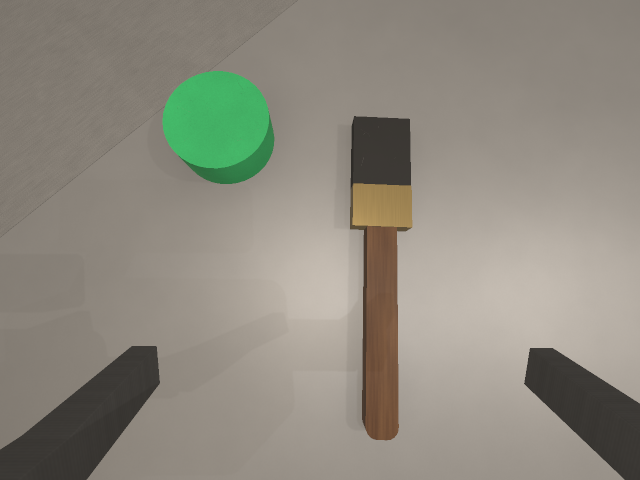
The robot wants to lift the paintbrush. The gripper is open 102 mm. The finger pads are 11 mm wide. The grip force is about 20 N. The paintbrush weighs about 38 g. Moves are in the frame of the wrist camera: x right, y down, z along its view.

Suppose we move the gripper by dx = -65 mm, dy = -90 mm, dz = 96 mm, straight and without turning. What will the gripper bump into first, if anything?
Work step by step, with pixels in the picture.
Path of the gripper's tip: [345, 365] to [222, 146]
Height above the table: 102 mm to 20 mm
Nothing is in the way.
Answer: Nothing

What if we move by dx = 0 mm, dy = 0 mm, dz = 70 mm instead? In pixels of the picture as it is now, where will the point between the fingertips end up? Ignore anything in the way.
[334, 309]

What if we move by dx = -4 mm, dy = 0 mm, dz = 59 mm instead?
[327, 314]

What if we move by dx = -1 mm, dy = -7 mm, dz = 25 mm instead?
[336, 317]

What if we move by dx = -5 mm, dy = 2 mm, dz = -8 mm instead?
[329, 389]

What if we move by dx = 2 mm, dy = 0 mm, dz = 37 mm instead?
[342, 327]

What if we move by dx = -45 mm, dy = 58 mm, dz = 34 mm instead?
[222, 479]

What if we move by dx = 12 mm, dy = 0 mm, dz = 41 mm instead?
[367, 324]
